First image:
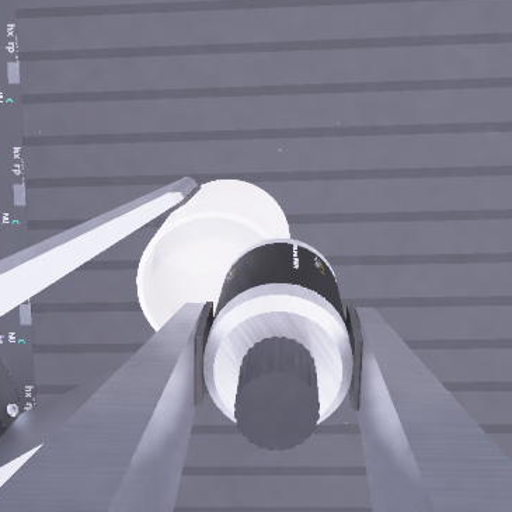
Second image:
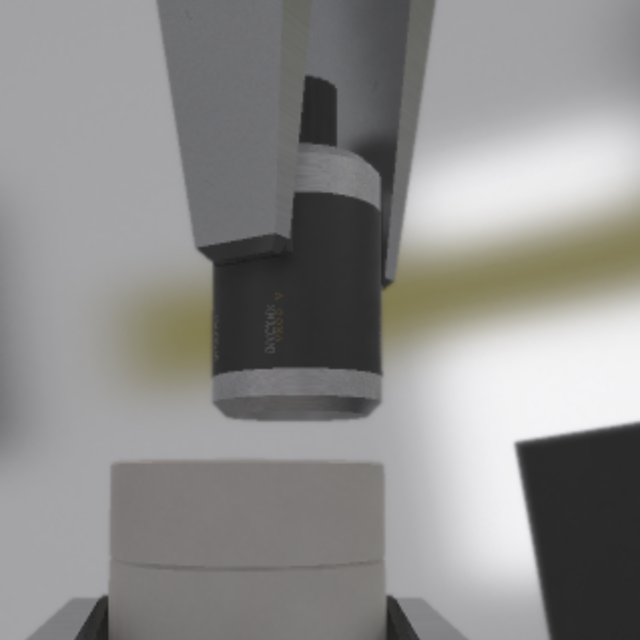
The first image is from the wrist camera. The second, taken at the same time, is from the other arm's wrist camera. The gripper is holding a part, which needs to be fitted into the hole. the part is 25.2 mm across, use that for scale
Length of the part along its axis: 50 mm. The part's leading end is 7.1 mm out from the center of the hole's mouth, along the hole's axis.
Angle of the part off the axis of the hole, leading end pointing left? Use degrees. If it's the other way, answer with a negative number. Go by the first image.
+0.1
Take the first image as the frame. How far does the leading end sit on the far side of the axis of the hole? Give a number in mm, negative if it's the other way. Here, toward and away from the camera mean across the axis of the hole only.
-4
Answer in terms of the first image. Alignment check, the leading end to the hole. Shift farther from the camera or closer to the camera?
farther
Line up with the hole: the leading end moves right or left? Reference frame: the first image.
left
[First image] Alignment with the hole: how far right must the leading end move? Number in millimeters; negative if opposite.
-15
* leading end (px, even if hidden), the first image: (280, 290)
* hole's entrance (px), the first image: (213, 286)
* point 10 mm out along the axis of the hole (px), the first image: (208, 302)
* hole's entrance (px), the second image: (247, 462)
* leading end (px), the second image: (297, 416)
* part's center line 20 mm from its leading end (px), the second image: (296, 283)
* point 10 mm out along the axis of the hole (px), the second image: (247, 387)
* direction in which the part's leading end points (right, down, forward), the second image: [0.00, 1.00, -0.08]
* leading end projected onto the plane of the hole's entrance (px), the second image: (297, 464)
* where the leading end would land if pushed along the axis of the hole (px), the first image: (280, 279)
